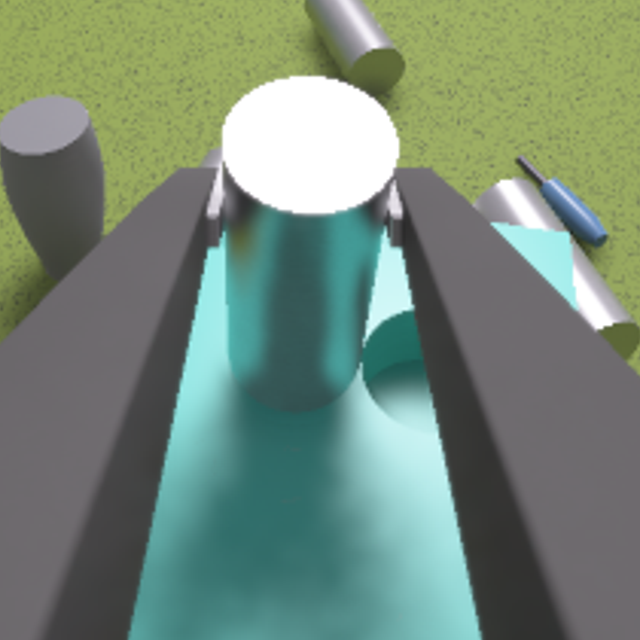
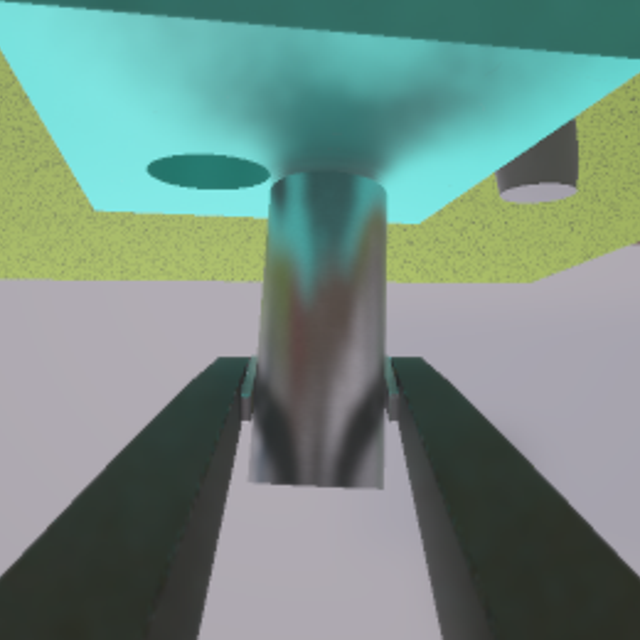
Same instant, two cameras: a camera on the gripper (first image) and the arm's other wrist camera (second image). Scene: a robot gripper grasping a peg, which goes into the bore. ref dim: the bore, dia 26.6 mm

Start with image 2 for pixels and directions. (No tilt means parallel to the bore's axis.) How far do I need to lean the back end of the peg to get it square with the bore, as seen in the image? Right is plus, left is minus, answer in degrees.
3°
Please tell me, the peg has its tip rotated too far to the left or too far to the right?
Too far to the right.
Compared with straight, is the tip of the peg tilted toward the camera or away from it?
The tip is tilted 7° away from the camera.
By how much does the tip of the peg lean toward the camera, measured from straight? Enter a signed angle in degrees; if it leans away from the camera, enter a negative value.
-7°
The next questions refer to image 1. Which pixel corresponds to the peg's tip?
(294, 344)
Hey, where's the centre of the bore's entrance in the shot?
(430, 367)
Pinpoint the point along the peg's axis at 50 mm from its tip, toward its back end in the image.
(307, 178)
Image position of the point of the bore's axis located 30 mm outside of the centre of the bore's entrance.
(444, 260)
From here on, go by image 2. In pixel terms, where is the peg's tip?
(328, 195)
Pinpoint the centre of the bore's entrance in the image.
(209, 173)
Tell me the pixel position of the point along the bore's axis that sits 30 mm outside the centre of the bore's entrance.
(203, 312)
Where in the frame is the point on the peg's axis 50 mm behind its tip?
(318, 435)
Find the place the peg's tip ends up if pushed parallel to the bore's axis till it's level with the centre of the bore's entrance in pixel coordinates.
(328, 176)
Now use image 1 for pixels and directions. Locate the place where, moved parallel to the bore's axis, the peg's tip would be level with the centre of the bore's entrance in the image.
(295, 358)
